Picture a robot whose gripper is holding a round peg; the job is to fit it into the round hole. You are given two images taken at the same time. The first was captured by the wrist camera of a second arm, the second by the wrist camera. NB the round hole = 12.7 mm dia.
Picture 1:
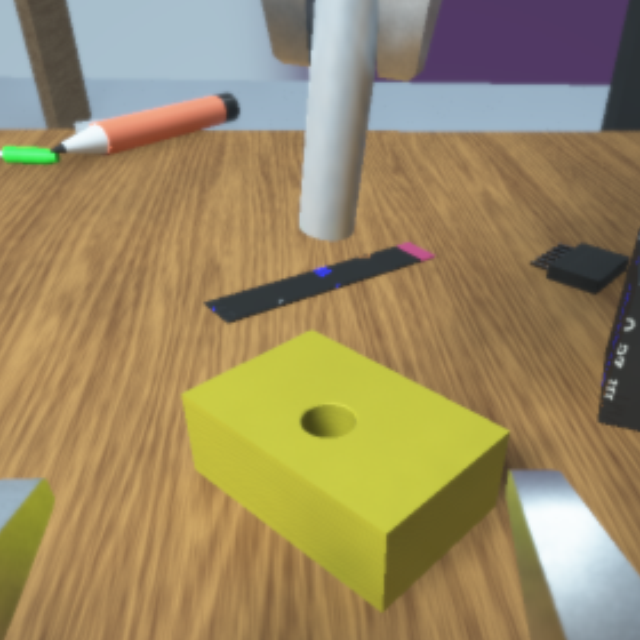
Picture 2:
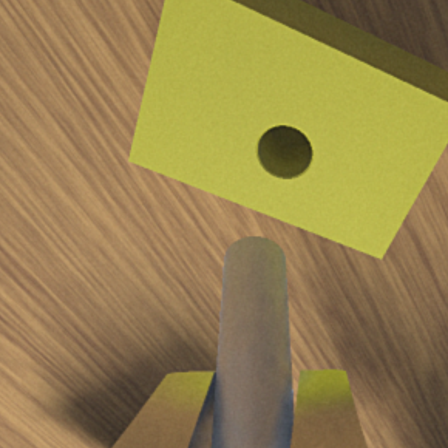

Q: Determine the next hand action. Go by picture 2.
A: Swing the round peg's tail end 8° left, pivoting on its leading end. Then slide it straight in.
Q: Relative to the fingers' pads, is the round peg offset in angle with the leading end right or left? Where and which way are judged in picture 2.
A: left
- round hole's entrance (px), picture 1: (328, 419)
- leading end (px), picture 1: (326, 226)
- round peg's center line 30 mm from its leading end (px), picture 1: (344, 54)
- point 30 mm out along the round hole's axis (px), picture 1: (326, 303)
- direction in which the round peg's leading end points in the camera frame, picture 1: [-0.16, 0.73, 0.66]
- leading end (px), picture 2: (255, 261)
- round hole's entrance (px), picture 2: (285, 152)
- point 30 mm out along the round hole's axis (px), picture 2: (267, 218)
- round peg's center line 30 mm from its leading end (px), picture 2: (254, 394)
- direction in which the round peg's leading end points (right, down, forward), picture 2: [-0.12, -0.66, 0.74]
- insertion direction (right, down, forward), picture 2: [0.02, -0.63, 0.78]
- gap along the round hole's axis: 0.0458 m
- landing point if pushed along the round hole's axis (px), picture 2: (284, 149)
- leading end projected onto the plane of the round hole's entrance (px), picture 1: (330, 417)
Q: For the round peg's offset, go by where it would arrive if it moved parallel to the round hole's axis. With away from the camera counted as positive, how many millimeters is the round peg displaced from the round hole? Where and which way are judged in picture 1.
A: 0.7 mm
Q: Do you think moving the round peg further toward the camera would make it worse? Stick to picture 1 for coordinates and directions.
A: No
